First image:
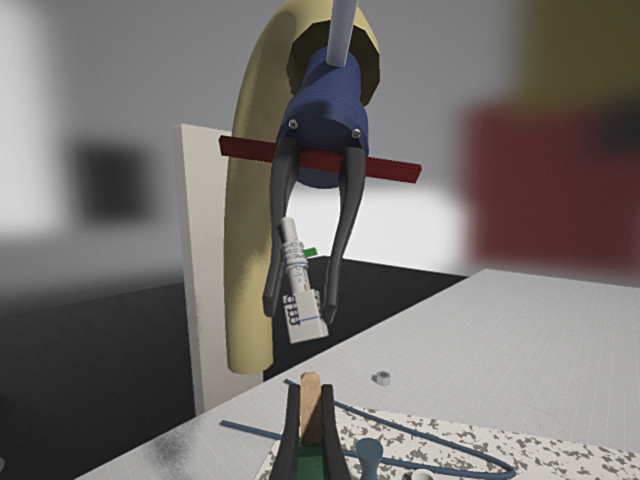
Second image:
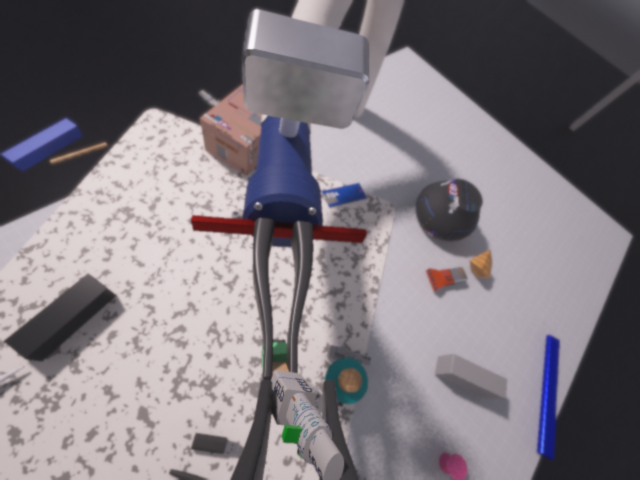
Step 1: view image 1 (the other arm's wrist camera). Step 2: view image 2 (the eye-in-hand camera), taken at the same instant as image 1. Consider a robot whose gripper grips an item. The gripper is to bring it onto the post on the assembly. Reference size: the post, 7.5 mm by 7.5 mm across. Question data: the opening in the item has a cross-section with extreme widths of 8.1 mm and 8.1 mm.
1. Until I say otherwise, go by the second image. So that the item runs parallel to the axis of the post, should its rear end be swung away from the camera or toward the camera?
toward
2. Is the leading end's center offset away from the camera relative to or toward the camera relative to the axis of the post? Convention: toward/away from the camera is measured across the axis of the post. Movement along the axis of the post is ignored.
toward
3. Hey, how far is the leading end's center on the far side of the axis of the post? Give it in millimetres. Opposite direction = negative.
-2.8
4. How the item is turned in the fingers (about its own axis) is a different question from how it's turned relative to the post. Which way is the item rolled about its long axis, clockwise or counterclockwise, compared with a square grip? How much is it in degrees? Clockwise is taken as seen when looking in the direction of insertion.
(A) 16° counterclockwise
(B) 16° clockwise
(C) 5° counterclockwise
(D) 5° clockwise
B
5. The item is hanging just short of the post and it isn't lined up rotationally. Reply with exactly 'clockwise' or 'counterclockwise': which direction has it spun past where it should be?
clockwise
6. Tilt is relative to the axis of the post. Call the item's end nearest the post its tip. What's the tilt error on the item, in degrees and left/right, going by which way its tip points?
8° left
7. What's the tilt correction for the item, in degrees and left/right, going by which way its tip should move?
8° right
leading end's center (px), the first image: [310, 339]
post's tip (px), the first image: [310, 373]
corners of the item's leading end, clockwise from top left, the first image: [289, 344], [299, 341], [328, 335], [322, 336]
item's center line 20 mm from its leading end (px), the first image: [300, 288]
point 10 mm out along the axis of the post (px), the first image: [309, 345]
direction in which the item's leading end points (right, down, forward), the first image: [0.21, 0.94, -0.29]
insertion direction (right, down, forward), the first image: [0.02, 0.98, -0.18]
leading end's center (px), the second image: [283, 386]
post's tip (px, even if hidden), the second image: [281, 383]
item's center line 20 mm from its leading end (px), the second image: [298, 412]
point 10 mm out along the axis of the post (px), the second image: [283, 391]
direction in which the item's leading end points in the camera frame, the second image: [-0.39, -0.01, 0.92]
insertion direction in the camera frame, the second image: [-0.22, 0.12, 0.97]
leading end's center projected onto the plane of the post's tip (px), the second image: [281, 377]
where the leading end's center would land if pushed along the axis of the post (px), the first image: [310, 374]
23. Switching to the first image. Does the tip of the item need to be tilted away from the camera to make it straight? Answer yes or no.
yes
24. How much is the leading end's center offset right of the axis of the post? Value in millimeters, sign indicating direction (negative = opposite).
0.2
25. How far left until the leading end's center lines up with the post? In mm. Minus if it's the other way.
0.2
